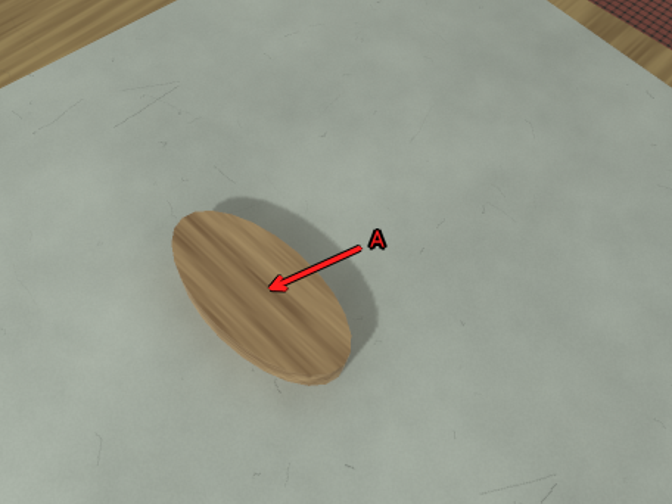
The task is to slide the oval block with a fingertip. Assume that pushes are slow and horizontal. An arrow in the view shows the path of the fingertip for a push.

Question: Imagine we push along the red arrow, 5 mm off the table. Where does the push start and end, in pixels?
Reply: From (359, 248) to (271, 288)

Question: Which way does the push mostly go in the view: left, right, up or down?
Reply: left

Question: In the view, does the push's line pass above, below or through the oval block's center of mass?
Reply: Through it

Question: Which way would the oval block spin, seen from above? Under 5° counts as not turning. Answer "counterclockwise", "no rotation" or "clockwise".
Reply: no rotation
